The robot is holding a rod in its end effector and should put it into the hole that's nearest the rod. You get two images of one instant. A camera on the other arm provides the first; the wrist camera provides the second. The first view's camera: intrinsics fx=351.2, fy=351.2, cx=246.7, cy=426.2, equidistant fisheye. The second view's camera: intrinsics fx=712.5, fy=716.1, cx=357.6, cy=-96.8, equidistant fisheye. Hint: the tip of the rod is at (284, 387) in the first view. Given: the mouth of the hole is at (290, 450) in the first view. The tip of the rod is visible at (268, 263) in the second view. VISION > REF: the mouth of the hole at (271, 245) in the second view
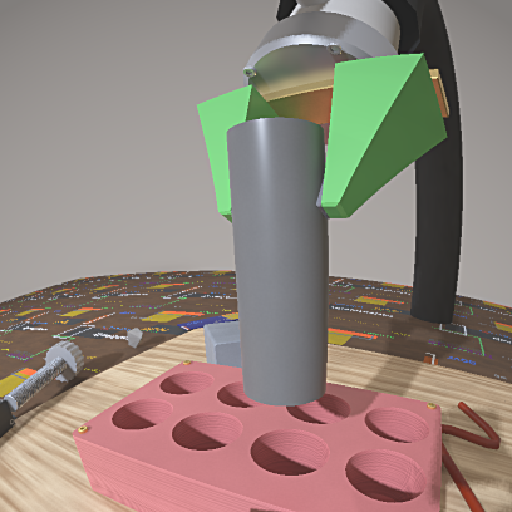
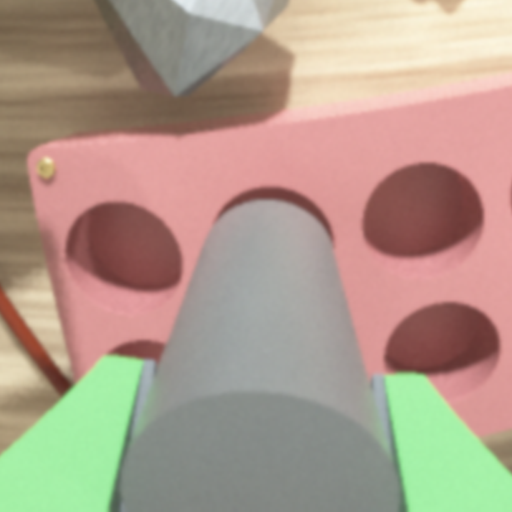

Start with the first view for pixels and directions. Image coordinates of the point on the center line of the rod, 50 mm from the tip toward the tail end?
(281, 243)

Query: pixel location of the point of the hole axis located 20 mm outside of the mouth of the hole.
(291, 407)

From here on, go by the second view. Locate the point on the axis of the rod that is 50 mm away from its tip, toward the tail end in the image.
(264, 361)

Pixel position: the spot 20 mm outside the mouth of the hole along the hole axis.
(268, 269)

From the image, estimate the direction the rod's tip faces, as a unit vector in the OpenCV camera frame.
[-0.11, 0.18, 0.98]

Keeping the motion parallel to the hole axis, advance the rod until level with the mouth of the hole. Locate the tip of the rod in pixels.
(272, 228)

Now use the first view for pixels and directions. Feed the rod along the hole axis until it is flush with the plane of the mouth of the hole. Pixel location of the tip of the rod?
(283, 455)

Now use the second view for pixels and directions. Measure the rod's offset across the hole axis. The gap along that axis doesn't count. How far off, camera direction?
4.8 mm too close to the camera.

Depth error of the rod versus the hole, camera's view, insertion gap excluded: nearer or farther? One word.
nearer

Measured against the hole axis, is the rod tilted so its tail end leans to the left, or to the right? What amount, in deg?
right, 1.4°
